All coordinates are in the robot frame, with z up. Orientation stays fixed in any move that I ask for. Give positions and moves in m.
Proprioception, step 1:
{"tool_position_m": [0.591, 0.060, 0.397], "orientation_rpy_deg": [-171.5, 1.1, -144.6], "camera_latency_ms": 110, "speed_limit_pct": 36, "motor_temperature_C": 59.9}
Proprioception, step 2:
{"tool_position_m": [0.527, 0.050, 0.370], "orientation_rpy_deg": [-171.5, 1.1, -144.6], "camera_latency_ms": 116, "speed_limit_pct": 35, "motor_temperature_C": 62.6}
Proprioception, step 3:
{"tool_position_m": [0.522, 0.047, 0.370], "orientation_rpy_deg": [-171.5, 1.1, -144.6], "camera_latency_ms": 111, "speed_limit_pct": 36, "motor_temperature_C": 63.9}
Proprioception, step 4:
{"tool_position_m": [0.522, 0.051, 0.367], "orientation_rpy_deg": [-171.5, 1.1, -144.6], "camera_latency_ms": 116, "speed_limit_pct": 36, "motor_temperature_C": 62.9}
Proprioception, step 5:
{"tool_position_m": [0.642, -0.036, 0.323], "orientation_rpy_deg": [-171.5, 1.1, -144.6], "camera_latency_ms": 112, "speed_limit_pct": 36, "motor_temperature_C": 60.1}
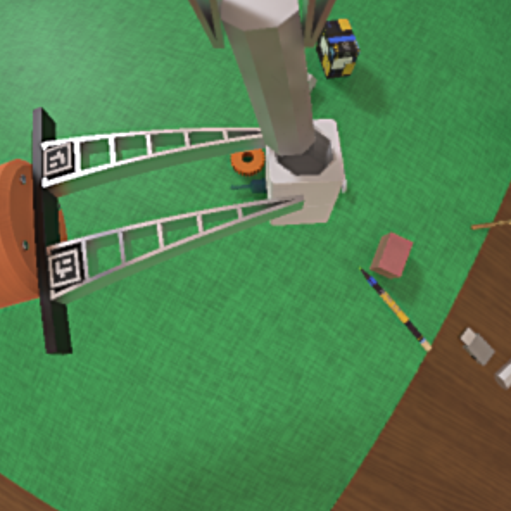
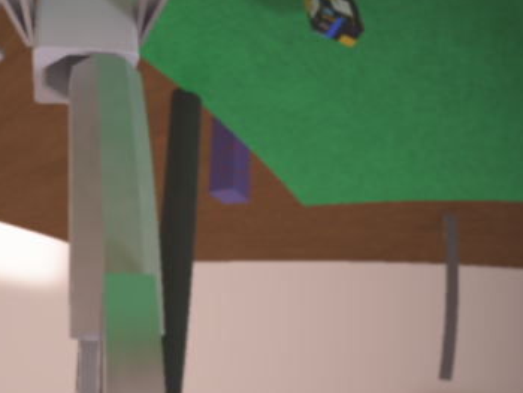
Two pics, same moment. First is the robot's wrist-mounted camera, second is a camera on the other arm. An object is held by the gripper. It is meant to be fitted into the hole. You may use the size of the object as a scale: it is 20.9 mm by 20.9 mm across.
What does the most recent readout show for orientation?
[-171.5, 1.1, -144.6]

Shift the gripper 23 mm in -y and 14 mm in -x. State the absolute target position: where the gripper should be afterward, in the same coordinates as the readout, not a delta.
[0.628, -0.059, 0.323]
